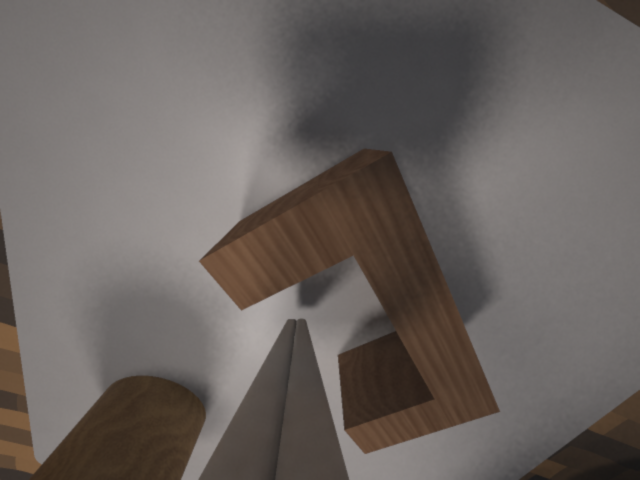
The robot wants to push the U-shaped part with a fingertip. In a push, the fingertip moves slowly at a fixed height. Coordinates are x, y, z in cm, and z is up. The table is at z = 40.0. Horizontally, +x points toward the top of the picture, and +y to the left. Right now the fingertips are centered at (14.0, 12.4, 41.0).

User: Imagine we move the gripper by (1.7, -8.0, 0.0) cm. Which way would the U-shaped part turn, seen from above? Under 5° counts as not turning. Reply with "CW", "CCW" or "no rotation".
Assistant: CCW

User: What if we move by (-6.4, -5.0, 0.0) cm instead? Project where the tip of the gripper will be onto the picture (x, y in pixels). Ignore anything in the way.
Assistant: (397, 423)

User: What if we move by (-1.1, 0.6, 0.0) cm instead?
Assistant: (284, 348)

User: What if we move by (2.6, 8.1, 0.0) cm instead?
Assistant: (79, 274)

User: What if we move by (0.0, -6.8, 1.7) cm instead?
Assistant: (488, 363)

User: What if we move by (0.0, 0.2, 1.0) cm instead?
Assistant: (288, 348)

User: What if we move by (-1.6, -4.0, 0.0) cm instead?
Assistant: (387, 355)
